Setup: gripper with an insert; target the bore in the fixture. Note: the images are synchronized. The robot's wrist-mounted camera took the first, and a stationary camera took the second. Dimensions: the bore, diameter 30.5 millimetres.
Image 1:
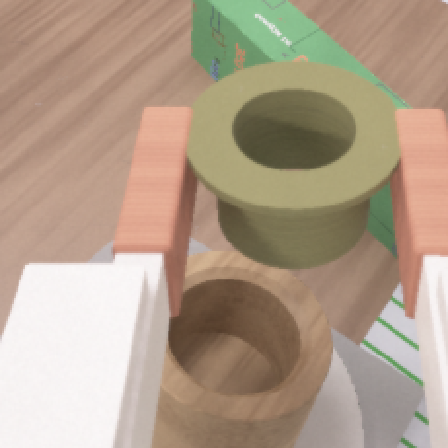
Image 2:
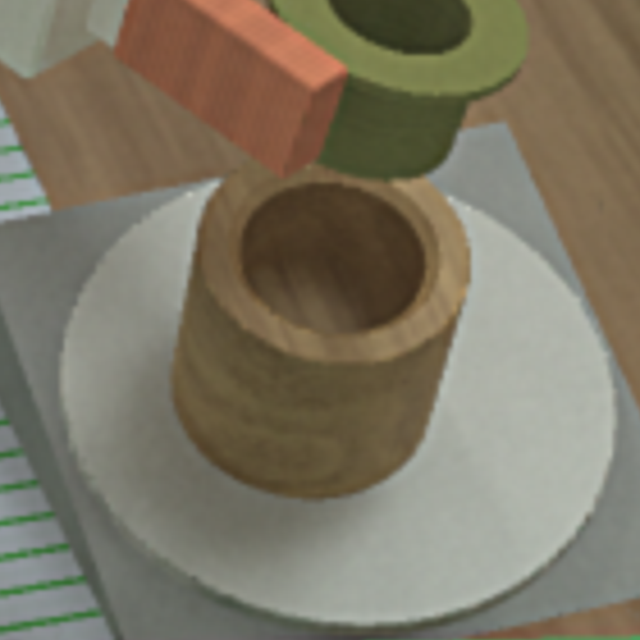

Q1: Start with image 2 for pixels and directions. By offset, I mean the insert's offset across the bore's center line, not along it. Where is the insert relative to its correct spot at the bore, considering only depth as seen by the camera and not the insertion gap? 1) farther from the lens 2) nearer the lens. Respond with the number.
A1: 2
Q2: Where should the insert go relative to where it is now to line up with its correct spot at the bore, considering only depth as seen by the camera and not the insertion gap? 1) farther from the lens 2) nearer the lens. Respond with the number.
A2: 1
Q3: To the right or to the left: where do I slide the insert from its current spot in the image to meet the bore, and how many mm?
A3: To the right, 0.9 mm
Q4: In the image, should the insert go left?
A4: No
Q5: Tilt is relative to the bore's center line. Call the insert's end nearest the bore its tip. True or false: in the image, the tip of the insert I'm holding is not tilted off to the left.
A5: False
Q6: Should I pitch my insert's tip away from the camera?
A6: Yes.
